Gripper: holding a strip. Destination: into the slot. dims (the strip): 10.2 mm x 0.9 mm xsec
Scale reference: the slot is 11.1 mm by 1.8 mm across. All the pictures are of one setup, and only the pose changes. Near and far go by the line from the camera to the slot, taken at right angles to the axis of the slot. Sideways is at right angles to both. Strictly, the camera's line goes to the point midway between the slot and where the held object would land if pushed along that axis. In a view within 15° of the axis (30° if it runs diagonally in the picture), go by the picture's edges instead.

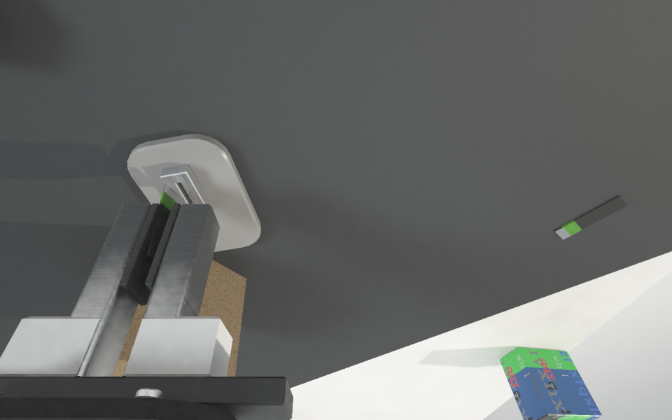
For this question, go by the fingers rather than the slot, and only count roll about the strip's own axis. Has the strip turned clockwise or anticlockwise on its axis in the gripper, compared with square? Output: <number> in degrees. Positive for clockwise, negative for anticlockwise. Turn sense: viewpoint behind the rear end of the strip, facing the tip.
-22.2
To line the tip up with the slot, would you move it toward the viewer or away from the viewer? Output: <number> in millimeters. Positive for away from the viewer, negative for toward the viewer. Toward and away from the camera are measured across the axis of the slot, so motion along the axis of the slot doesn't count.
2
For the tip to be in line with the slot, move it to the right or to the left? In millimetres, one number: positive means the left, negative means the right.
-3
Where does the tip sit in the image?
[175, 192]
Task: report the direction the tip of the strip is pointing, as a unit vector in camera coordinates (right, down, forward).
[-0.15, -0.71, 0.68]
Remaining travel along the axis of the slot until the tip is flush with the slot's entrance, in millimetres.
3 mm

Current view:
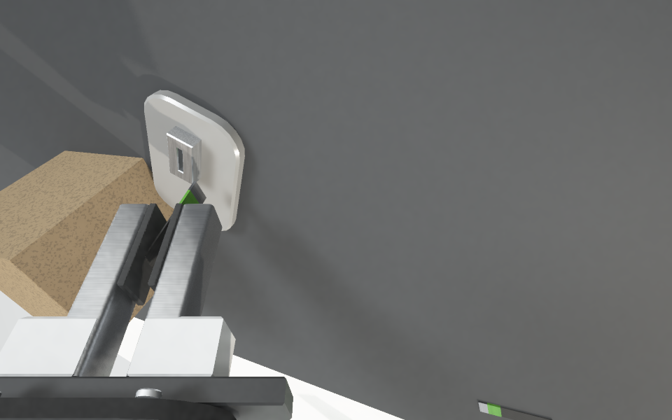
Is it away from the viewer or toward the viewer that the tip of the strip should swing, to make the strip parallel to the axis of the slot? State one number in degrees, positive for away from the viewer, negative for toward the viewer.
7.6
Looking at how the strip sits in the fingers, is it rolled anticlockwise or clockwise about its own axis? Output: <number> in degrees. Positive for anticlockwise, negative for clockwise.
4.1
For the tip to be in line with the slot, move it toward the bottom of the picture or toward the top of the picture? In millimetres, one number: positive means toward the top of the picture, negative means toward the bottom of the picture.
12
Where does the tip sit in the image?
[200, 189]
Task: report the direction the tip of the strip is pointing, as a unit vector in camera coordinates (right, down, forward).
[0.33, -0.80, 0.49]
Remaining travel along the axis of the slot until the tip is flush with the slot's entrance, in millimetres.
1 mm

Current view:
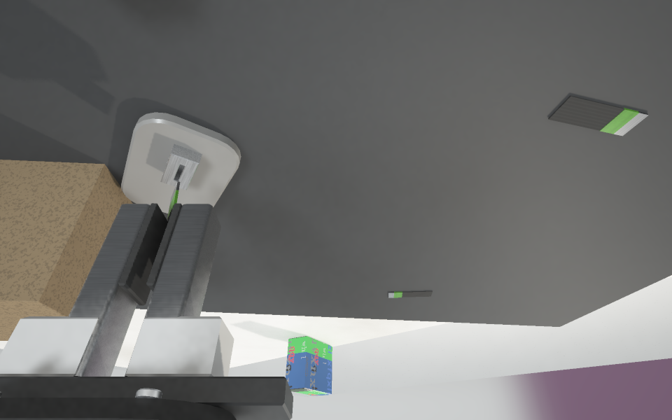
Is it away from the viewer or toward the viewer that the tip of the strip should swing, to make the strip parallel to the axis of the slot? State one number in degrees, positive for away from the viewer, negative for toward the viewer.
-5.7
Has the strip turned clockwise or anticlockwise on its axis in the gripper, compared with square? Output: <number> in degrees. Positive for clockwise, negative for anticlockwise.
31.6
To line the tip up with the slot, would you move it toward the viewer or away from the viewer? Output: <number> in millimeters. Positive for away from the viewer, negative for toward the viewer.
1
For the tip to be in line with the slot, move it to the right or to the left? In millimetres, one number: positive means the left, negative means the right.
1
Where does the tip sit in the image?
[175, 189]
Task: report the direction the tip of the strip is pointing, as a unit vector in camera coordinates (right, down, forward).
[-0.13, -0.80, 0.59]
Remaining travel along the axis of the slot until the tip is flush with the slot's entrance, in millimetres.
8 mm

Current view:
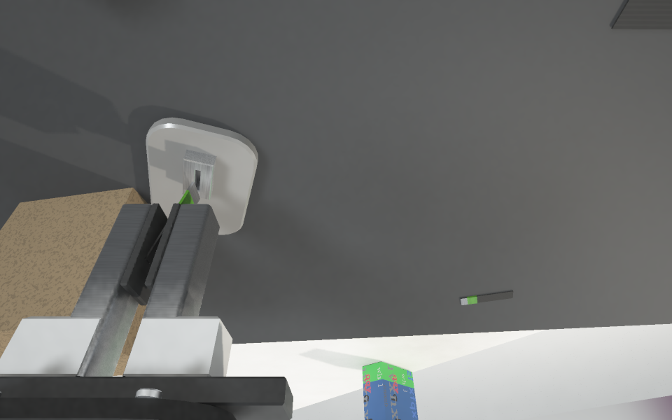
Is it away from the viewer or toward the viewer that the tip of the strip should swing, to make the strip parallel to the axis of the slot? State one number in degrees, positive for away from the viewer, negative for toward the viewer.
9.4
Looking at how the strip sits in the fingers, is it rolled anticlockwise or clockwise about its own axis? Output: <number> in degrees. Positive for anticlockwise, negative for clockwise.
-5.8
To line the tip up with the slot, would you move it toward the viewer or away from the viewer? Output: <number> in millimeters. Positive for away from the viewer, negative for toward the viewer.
-3
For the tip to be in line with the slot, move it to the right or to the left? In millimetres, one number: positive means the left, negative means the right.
1
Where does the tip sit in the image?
[196, 190]
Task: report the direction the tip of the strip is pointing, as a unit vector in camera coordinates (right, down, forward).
[0.25, -0.79, 0.57]
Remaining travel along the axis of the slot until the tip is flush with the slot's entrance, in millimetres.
2 mm

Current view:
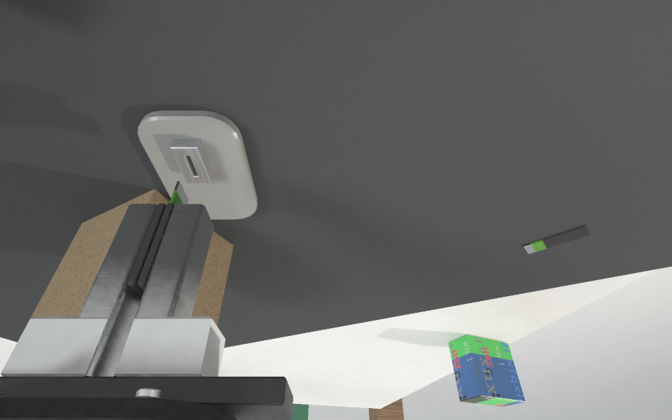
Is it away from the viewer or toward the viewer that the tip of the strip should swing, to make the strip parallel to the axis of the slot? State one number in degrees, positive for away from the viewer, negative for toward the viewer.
0.0
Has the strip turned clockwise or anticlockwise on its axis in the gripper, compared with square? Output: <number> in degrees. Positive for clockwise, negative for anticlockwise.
0.0
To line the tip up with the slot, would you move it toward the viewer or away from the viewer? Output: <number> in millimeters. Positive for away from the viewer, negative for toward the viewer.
0
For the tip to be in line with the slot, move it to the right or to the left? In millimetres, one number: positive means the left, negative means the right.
0
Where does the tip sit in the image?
[183, 190]
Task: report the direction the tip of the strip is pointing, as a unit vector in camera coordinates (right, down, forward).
[0.00, -0.78, 0.63]
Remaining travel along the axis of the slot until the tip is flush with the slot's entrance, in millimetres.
13 mm

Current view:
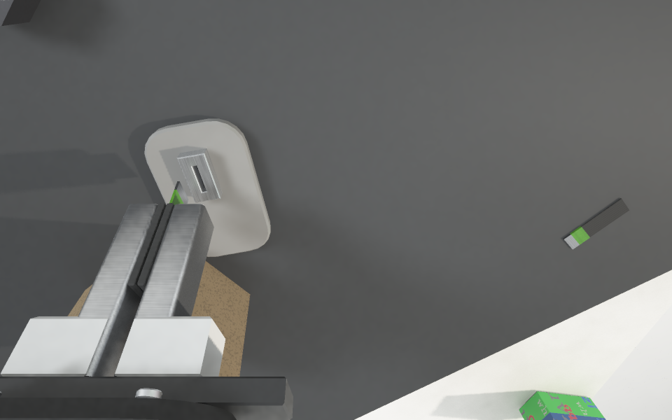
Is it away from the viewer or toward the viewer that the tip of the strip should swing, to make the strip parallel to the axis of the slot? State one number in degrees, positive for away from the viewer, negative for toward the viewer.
19.5
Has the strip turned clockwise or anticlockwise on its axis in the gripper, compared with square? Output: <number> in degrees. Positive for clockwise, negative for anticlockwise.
0.0
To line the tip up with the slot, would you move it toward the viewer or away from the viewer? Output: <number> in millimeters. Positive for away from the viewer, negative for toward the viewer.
-4
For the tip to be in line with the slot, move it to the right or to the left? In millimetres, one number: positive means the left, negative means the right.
-3
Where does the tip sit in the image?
[183, 190]
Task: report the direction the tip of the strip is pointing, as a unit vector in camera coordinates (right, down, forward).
[0.00, -0.78, 0.63]
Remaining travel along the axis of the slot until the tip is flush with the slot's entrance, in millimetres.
5 mm

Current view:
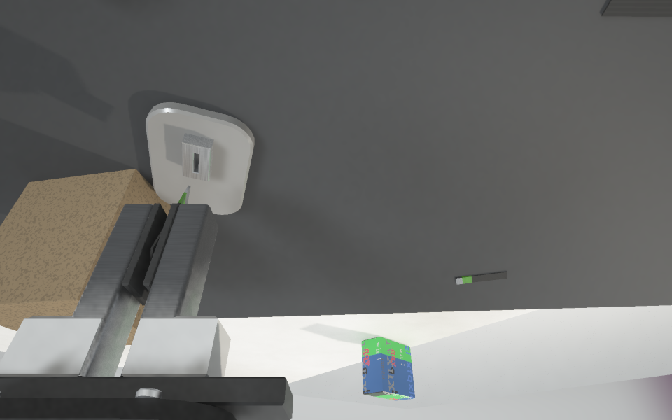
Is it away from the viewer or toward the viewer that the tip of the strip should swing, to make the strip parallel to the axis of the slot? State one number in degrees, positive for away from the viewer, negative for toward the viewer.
-12.7
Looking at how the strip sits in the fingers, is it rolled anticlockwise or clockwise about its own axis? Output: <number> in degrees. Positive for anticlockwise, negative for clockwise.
-22.0
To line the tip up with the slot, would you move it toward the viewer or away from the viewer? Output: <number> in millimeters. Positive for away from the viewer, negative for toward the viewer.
-6
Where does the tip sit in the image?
[187, 195]
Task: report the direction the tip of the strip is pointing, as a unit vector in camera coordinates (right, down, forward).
[0.05, -0.63, 0.77]
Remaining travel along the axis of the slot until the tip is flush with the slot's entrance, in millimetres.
11 mm

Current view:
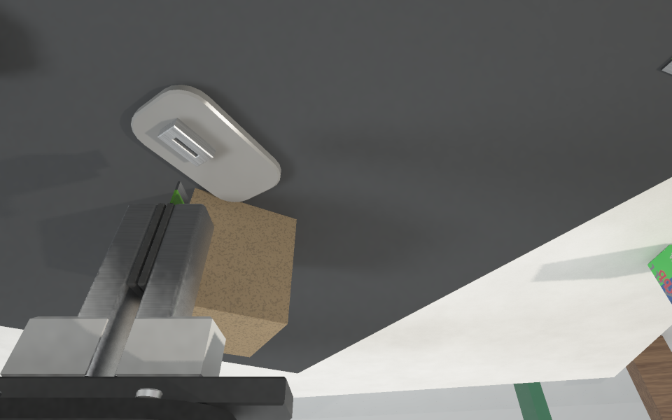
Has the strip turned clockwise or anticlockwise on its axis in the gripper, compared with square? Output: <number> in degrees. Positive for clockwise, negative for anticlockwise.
0.0
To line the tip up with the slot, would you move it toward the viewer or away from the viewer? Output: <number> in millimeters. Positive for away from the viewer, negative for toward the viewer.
0
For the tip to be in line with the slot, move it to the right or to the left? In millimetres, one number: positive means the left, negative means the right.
5
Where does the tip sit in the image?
[183, 190]
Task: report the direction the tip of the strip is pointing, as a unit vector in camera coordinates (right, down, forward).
[0.01, -0.78, 0.63]
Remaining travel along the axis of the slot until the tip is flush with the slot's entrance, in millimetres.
21 mm
